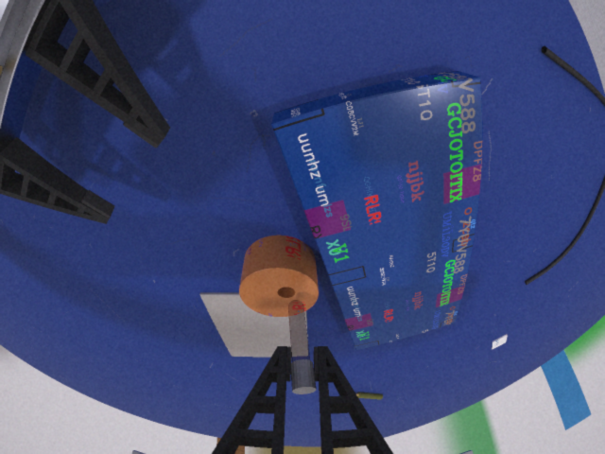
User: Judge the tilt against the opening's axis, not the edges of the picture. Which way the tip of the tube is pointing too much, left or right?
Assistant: It points too much to the left.
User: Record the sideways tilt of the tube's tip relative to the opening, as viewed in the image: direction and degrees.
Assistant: Left, 3°
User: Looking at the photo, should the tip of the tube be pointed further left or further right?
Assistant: It should be pointed further right.
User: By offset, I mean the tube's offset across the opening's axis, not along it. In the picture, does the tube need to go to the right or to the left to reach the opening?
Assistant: It needs to go to the left.
